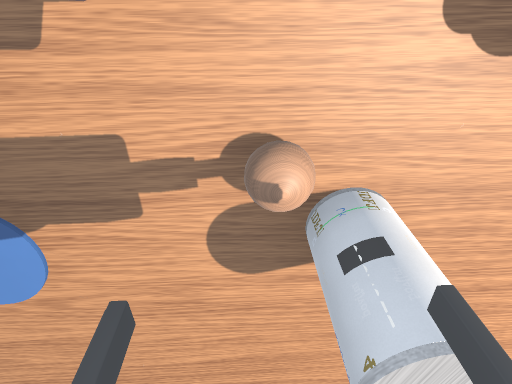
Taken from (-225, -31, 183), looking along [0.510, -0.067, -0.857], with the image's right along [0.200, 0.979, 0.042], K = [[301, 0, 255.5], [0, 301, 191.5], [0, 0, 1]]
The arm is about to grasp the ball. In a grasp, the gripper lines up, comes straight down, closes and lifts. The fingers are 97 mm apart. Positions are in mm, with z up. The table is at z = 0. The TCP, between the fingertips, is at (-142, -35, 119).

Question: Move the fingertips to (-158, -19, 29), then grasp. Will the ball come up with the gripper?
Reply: No.

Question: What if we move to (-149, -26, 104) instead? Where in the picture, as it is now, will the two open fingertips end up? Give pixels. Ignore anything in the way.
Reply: (163, 261) and (437, 248)

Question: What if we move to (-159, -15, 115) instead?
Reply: (178, 254) and (498, 240)

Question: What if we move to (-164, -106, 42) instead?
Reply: (32, 181) and (219, 174)
